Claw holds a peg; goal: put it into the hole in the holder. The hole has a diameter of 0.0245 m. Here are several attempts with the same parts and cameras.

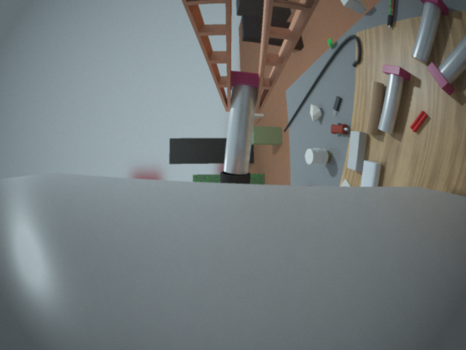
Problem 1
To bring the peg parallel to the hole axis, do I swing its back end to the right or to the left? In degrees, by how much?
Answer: 4 degrees left
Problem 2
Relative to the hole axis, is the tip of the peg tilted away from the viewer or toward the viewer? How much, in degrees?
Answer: 2 degrees away
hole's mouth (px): (235, 173)
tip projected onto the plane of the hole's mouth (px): (235, 172)
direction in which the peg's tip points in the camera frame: [-0.10, 0.97, 0.20]

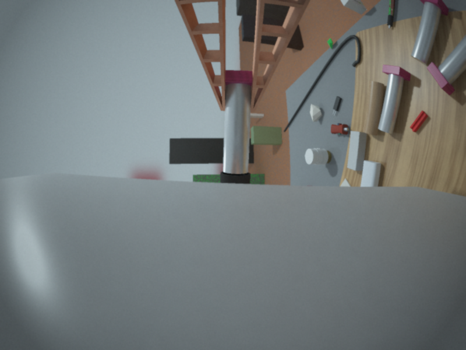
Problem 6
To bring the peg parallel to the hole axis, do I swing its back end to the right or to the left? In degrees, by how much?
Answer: 0 degrees
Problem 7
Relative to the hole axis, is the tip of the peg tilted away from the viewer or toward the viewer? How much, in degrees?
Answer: 0 degrees
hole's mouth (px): (235, 173)
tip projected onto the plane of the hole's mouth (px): (235, 173)
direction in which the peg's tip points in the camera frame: [-0.04, 0.98, 0.17]

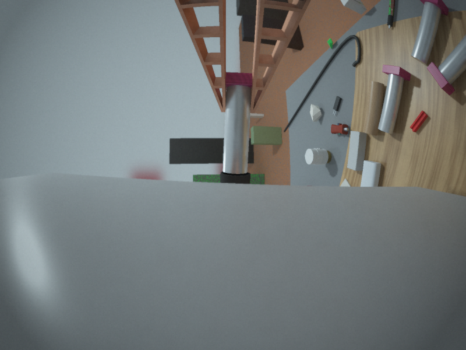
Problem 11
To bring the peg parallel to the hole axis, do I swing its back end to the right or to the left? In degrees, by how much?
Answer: 1 degree left
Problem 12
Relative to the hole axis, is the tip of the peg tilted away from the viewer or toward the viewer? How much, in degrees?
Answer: 0 degrees
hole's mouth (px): (235, 173)
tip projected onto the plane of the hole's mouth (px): (234, 172)
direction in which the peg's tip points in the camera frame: [-0.05, 0.98, 0.17]

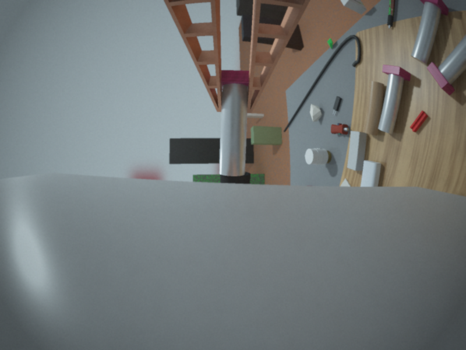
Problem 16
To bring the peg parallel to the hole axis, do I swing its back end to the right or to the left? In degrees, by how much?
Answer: 0 degrees
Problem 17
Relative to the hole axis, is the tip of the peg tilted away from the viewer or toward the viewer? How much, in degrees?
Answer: 0 degrees
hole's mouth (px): (235, 173)
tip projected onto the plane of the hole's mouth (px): (232, 173)
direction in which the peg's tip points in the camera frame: [-0.03, 0.98, 0.17]

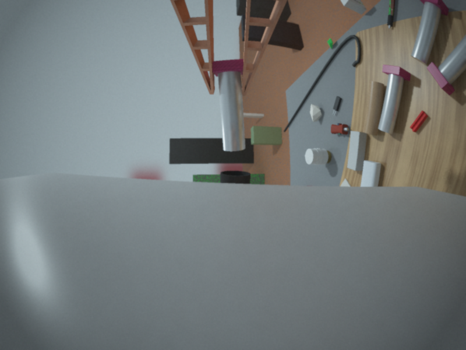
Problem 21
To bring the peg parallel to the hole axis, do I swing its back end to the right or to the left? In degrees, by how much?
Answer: 6 degrees right
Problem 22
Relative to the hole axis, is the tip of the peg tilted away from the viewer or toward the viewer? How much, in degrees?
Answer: 9 degrees away
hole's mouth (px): (235, 173)
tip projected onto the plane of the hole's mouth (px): (233, 168)
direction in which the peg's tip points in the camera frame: [0.07, 0.94, 0.32]
